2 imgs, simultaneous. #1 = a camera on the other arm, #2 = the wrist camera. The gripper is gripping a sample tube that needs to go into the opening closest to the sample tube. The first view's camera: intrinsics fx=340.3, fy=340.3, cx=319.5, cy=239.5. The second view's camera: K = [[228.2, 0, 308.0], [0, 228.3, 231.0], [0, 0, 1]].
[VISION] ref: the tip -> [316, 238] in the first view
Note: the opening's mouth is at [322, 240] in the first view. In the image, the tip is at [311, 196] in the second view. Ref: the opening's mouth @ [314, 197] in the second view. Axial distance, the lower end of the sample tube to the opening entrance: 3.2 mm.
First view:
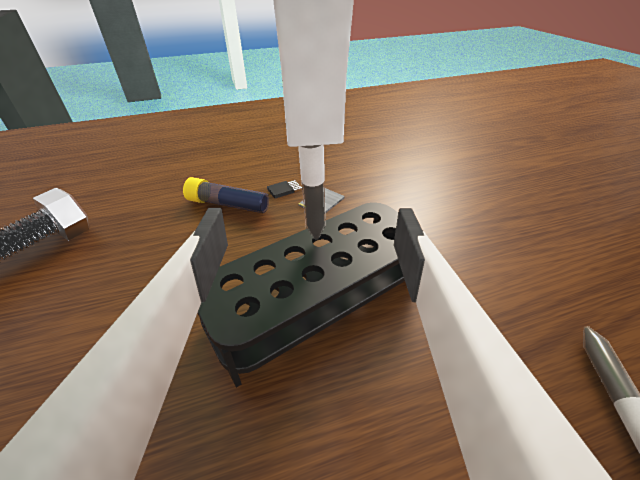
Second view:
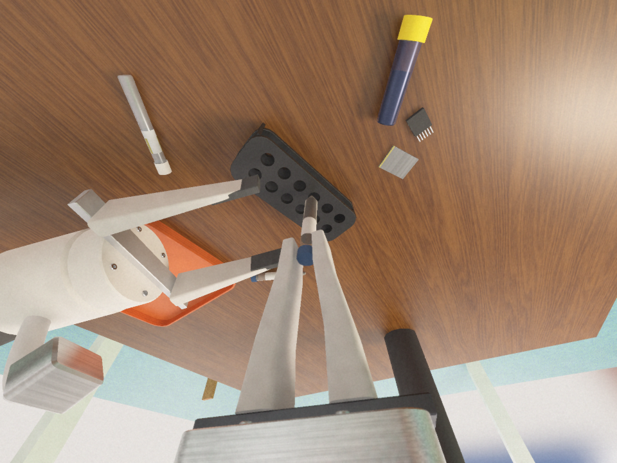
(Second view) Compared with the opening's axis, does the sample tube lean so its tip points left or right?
right
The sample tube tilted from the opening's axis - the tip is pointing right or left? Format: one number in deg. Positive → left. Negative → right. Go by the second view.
-4
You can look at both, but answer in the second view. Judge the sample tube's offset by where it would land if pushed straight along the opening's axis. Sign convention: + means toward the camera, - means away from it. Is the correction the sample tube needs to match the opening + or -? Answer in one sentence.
The correction is -.
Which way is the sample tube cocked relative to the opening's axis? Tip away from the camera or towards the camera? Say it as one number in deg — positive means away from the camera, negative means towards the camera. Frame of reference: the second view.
1
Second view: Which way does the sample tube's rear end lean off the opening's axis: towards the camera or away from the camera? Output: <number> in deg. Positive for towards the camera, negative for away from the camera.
1
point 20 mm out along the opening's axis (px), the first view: [321, 212]
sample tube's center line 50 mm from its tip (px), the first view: [311, 160]
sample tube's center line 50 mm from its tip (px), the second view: [308, 230]
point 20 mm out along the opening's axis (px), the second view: [314, 209]
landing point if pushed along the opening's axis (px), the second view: [311, 195]
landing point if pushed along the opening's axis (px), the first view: [316, 242]
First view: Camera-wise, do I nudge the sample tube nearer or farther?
farther
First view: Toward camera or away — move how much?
1.6 mm away from the camera.
